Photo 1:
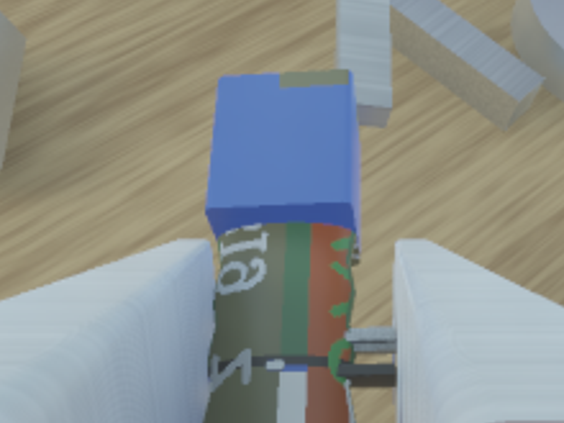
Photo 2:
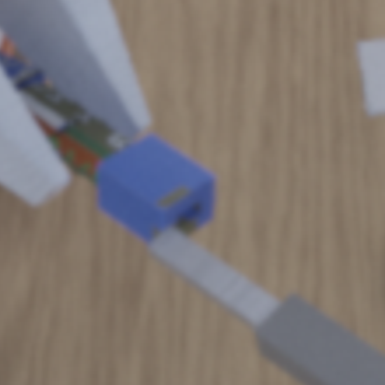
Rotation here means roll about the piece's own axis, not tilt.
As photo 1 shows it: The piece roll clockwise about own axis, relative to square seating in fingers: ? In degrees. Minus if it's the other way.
-4.6
